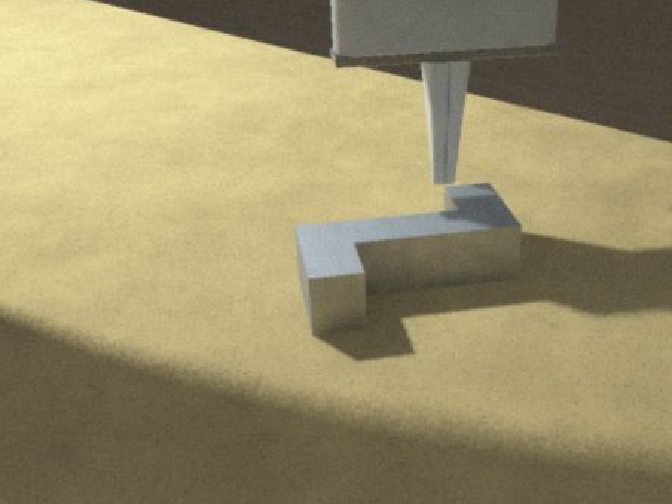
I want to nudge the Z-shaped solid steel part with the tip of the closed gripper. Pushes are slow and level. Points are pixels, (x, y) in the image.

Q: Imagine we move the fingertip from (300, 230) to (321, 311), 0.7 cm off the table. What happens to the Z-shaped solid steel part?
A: It slides, and turns counterclockwise by about 35° (seen from above).
